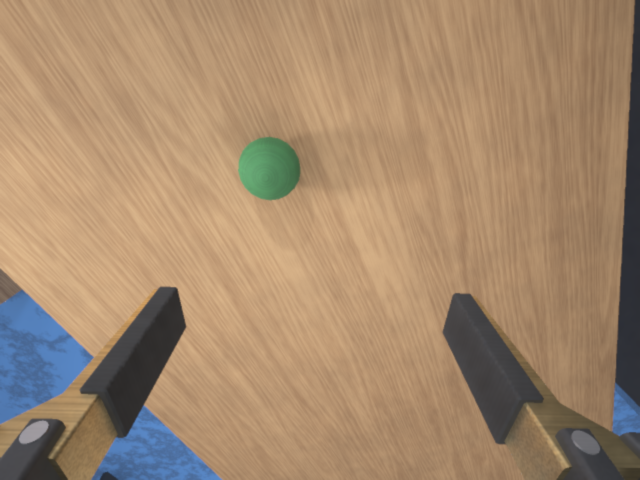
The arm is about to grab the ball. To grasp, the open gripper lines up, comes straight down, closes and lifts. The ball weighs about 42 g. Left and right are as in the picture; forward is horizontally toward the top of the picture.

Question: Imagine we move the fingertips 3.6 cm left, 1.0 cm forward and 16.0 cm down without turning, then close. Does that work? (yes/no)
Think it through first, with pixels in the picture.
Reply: Open fingertips: (214, 168) and (334, 172)
Their height above the table: 3.0 cm
Way in: clear.
The fingers overlap it by 2.1 cm from their tips.
Width at the pads: 5.0 cm
Once gripped, the pads press on it about 10° from head-on.
Weight: about 42 g
Center of mass: (269, 169), 0.1 cm horizontally from the middle of where it's gripped
The pads can hold that.
Answer: yes
